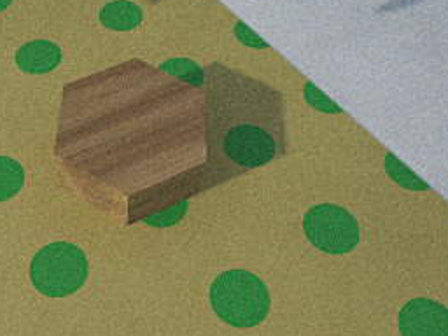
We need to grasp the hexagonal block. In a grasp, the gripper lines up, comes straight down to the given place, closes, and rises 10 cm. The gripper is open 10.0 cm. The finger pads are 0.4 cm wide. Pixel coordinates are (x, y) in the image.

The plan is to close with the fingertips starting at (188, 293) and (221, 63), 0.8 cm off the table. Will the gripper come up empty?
Yes.
